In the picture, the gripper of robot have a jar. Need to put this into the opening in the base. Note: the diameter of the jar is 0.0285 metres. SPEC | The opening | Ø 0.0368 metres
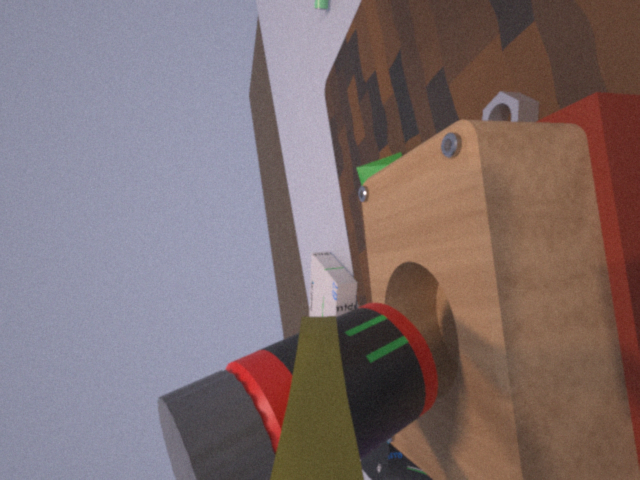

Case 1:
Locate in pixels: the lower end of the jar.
(395, 354)

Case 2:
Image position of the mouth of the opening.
(415, 328)

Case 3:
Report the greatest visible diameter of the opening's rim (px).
140

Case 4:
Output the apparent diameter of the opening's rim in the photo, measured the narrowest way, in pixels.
69

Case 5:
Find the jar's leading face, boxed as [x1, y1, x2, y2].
[362, 308, 435, 402]

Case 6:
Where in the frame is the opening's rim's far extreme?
(387, 334)

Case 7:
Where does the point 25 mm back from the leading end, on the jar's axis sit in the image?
(314, 400)

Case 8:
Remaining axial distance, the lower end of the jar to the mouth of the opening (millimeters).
10.2 mm

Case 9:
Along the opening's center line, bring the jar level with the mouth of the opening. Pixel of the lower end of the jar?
(430, 348)

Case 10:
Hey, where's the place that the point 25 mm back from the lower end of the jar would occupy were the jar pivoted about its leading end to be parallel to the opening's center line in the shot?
(298, 371)

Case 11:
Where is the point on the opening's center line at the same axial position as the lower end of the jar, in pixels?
(382, 333)

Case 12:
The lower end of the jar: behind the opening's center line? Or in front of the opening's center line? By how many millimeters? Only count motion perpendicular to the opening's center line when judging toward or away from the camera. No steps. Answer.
5.3 mm in front

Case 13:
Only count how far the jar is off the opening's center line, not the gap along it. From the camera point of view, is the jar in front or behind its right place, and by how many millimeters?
In front, 5.3 mm

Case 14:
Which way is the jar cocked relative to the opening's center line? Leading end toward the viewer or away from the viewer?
away

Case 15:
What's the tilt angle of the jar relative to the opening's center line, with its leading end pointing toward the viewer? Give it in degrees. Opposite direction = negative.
-13

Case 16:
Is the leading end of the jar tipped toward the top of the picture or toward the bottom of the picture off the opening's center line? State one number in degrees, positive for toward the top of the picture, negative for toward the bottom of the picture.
14
